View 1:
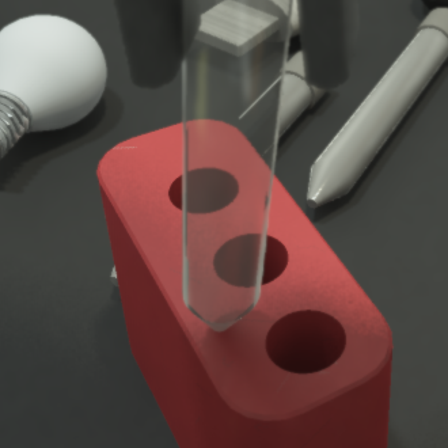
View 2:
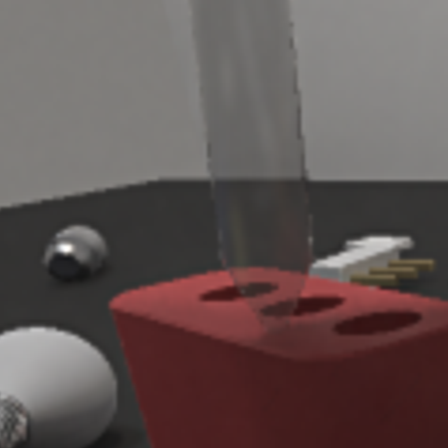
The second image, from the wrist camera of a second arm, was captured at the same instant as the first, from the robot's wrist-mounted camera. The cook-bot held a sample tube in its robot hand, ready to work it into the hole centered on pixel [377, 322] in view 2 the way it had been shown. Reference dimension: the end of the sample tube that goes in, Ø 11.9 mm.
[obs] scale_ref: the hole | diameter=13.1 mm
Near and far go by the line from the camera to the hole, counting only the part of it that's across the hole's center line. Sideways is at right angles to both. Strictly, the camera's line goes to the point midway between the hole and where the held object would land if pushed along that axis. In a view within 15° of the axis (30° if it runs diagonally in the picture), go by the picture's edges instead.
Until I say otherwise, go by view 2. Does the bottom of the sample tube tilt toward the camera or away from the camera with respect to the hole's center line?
away
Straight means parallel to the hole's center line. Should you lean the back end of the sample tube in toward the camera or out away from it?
away
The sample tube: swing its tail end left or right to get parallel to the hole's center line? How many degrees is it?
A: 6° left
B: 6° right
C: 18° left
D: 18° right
A
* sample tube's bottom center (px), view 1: (219,323)
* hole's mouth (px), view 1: (306,340)
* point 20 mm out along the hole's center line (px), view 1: (303,254)
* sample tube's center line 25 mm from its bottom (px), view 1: (224,237)
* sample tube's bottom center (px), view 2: (275,328)
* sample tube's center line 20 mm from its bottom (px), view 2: (261,195)
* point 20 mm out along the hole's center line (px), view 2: (351,185)
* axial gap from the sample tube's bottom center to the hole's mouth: 0 mm
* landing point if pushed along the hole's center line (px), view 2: (276,331)
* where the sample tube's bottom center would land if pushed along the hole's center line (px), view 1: (220,325)
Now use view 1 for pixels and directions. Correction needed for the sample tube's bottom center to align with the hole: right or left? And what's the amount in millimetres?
14 mm right
